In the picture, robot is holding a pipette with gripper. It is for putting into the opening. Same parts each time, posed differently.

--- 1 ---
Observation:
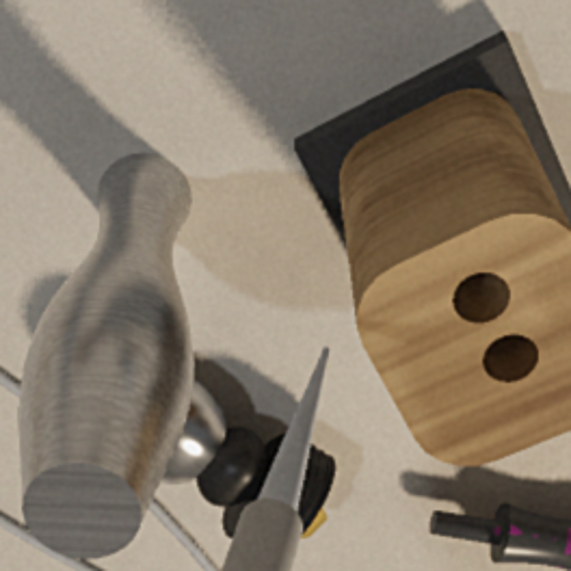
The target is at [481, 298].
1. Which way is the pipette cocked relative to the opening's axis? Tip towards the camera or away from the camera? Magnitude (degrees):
6° away
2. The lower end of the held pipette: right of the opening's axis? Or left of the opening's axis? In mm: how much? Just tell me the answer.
24.5 mm left
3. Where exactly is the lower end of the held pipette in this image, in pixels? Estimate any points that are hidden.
[326, 349]
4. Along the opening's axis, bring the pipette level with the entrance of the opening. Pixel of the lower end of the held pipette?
[323, 316]
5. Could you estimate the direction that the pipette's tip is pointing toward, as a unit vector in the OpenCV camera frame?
[0.23, -0.51, 0.83]

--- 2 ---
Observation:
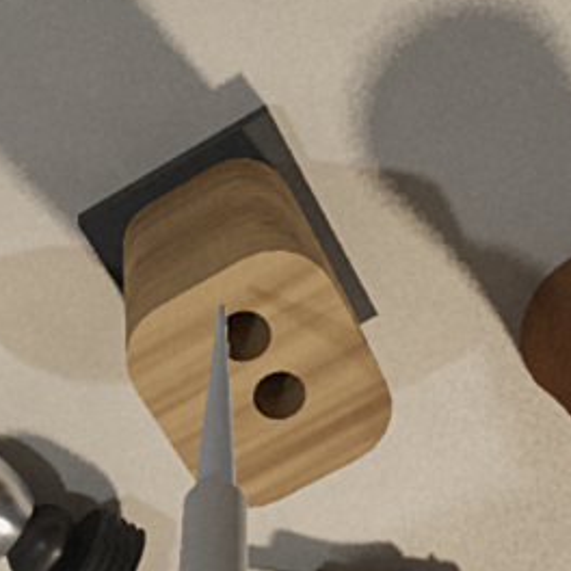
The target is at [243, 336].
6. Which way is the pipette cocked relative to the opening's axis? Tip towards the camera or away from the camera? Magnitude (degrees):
7° towards
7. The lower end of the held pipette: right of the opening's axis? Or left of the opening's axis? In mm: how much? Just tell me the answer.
2.3 mm left
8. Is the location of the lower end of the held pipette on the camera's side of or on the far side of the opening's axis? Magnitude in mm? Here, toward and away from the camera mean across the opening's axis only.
9.9 mm to the camera's side
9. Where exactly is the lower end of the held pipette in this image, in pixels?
[221, 307]
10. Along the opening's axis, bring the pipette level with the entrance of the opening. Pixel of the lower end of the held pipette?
[216, 283]
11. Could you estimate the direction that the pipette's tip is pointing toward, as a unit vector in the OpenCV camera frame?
[0.04, -0.59, 0.81]

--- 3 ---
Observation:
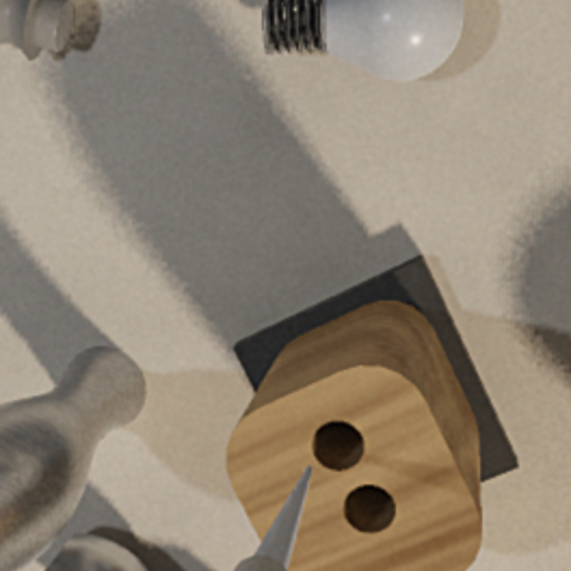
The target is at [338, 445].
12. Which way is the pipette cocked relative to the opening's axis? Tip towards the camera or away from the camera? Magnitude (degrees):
1° away
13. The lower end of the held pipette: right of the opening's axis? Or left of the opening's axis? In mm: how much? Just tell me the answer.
3.2 mm left
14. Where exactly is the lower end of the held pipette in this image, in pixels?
[309, 469]
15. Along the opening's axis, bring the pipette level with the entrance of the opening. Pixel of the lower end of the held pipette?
[318, 444]
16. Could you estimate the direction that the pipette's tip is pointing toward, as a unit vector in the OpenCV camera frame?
[0.21, -0.29, 0.93]

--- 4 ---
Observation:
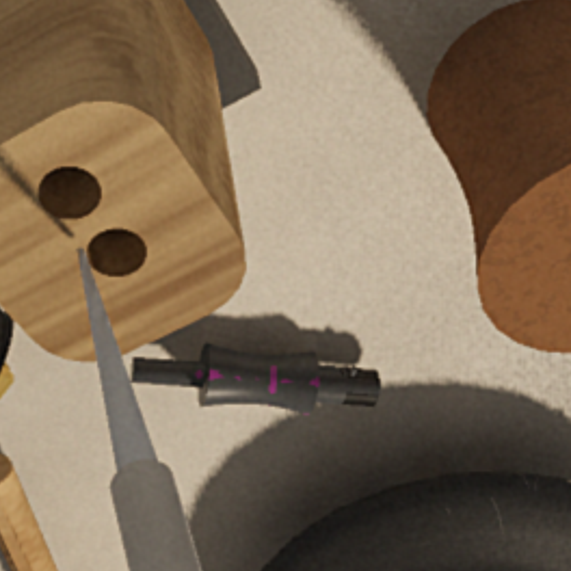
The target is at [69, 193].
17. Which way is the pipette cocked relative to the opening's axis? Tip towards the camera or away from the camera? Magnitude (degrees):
4° away
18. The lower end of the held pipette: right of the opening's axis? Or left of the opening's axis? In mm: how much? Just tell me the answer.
1.4 mm right
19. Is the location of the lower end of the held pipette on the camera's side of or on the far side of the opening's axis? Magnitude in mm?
8.6 mm to the far side
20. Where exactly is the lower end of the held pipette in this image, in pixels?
[80, 250]
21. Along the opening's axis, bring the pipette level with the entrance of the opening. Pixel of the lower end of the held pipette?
[80, 243]
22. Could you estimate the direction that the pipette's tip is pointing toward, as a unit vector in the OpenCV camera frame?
[-0.21, -0.68, 0.70]
